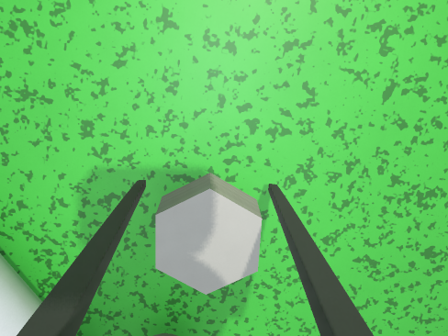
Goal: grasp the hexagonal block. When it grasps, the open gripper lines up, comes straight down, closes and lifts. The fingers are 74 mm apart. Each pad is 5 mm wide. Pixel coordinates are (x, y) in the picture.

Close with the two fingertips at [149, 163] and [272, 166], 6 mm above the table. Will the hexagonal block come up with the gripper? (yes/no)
no
